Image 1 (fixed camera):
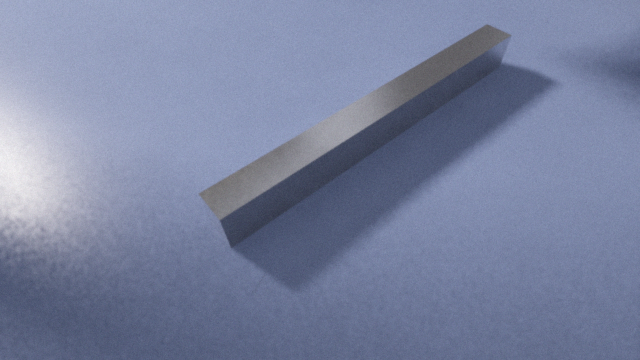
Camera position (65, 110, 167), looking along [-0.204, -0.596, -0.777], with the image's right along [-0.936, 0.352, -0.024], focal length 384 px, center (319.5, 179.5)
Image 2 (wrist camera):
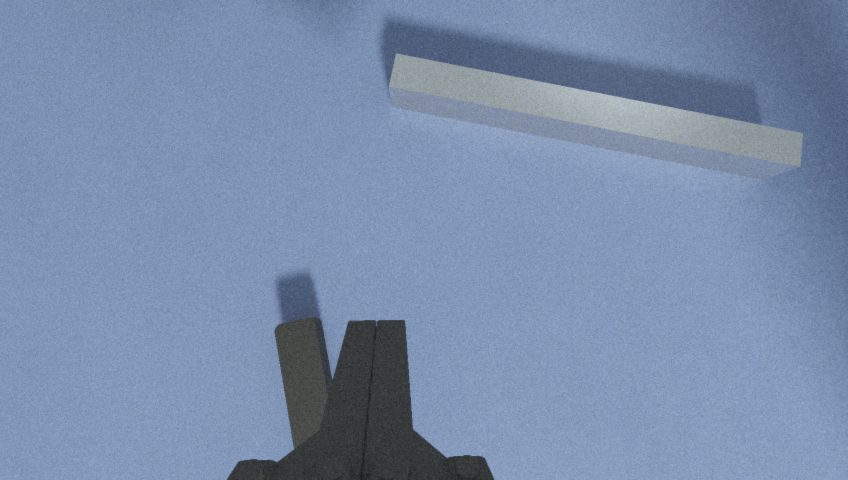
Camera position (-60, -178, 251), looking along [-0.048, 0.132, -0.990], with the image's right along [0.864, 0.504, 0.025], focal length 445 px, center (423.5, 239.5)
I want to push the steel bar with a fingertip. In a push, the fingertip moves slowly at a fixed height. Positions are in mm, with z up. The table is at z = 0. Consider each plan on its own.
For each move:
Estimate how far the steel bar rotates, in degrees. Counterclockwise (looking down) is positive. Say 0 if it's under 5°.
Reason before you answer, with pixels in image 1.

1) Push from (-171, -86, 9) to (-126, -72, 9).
Center of mass: (380, 117)
Path: (528, 32) to (489, 56)
The line of the push goes through the center of mass.
That leaves almost no lever to turn it.
Answer: 0

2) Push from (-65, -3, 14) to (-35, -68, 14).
Center of mass: (380, 117)
Path: (475, 138) to (374, 84)
Looking along the push, its line passes 20 mm right of the center of mass.
Pushing on the right turns it counterclockwise.
Answer: 25
